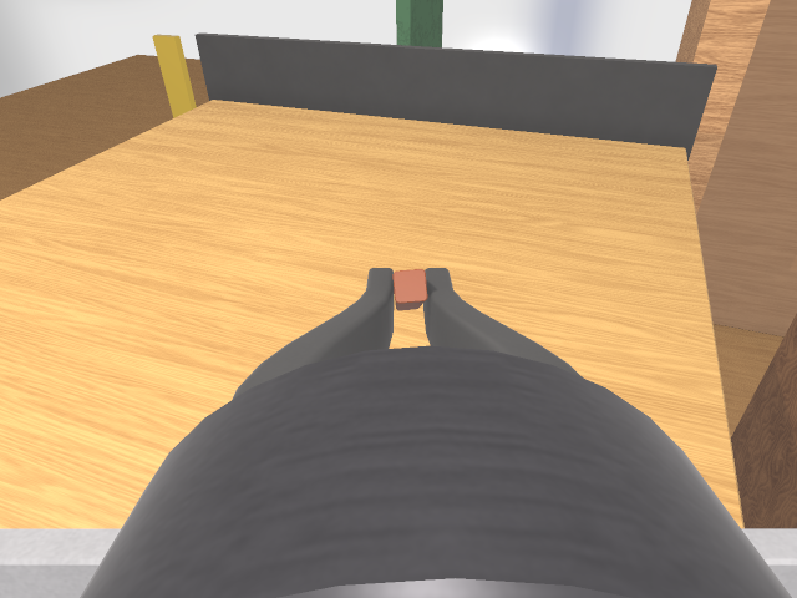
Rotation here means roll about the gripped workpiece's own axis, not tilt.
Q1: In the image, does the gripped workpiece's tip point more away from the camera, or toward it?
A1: away
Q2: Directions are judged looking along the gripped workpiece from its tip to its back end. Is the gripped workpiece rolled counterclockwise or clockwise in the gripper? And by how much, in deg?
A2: clockwise, 4.9°
